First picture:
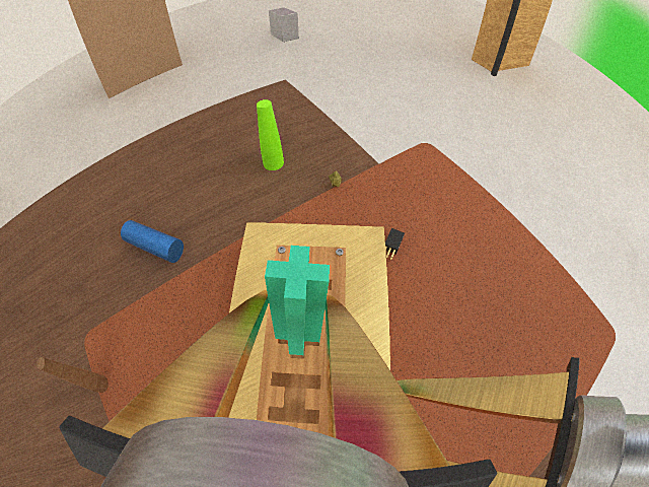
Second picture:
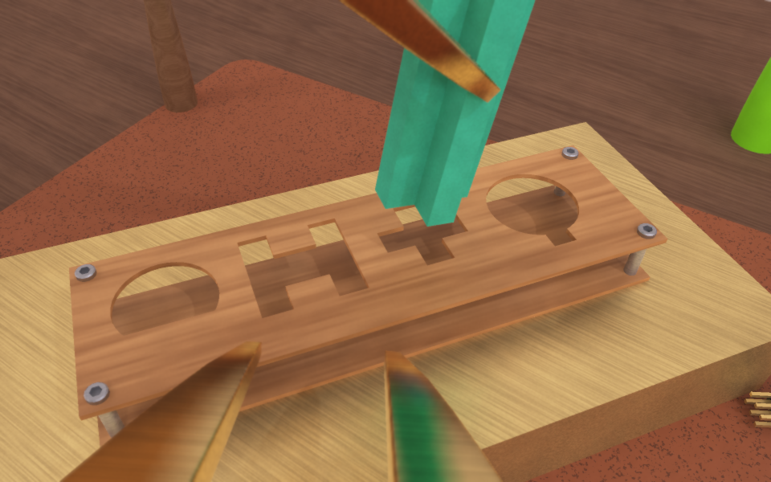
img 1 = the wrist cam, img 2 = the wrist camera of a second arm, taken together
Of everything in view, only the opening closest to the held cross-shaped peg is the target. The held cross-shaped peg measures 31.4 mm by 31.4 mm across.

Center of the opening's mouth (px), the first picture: (298, 338)
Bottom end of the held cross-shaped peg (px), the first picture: (298, 334)
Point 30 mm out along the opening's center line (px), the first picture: (295, 327)
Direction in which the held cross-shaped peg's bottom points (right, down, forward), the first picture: [-0.07, 0.63, 0.77]
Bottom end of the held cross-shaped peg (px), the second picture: (421, 193)
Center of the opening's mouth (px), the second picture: (422, 232)
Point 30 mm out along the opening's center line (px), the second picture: (428, 168)
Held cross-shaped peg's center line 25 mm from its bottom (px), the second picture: (437, 134)
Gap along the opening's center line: 20 mm
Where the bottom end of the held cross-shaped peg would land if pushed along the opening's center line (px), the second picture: (418, 235)
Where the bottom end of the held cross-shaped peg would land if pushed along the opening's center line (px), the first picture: (300, 341)

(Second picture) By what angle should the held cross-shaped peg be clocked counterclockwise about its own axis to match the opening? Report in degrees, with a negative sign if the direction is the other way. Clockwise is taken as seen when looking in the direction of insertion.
0

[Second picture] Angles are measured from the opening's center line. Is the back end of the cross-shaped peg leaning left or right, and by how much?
Right, 9°

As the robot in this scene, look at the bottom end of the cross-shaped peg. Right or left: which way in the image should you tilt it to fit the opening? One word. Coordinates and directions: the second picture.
right

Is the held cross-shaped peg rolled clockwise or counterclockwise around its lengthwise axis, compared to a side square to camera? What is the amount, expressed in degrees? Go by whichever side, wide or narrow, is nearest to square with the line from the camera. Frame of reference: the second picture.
34 degrees counterclockwise

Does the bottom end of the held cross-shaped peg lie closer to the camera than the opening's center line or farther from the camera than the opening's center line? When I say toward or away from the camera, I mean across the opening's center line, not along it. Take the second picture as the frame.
Closer

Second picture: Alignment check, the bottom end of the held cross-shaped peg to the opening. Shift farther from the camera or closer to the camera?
Farther

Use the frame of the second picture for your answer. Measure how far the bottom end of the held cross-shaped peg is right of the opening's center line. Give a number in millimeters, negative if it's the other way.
-2

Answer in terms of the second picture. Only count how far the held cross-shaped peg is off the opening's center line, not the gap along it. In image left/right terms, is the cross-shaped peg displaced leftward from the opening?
Yes
